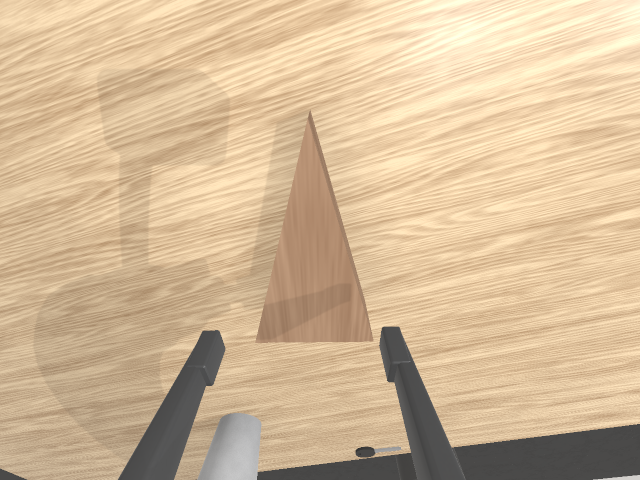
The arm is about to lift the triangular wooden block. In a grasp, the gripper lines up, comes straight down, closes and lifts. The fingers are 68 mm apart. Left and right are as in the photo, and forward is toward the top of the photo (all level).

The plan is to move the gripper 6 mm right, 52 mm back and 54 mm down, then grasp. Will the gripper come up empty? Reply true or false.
true

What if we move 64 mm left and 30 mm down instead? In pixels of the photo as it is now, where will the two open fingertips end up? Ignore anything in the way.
[120, 292] and [248, 289]

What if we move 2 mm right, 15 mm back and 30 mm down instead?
[247, 311] and [369, 308]

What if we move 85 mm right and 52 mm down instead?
[389, 265] and [502, 263]
